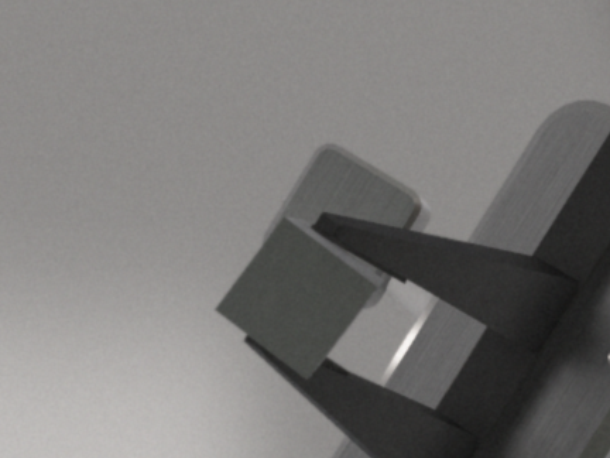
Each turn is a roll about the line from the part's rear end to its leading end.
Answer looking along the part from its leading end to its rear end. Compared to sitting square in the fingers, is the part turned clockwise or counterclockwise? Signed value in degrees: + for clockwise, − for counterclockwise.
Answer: 5
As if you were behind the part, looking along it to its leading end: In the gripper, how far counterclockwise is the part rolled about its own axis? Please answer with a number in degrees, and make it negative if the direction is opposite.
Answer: 5
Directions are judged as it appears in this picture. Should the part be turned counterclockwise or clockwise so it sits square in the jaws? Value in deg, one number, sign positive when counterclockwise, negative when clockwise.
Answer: 5
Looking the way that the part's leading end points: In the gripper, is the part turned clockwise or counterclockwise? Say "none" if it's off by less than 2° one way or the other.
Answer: Counterclockwise
